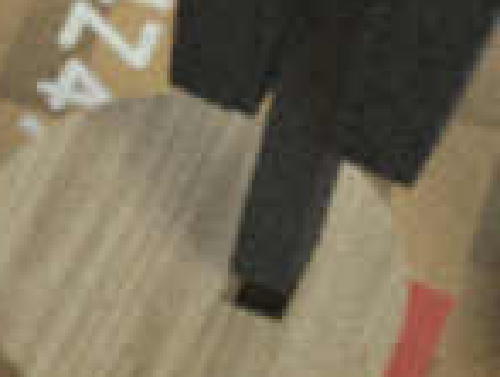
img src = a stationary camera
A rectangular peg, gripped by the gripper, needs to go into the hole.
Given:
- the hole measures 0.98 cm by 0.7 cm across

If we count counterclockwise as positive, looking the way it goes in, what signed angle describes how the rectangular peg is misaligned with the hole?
-5°
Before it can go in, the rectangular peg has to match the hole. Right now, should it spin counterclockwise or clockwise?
counterclockwise
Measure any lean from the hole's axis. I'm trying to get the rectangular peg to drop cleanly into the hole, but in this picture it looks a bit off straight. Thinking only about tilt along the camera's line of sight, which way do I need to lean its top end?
Toward the camera
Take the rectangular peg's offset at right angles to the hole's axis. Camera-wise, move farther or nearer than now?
Nearer
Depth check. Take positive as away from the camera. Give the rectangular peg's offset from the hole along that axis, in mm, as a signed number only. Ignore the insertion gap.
+1.0
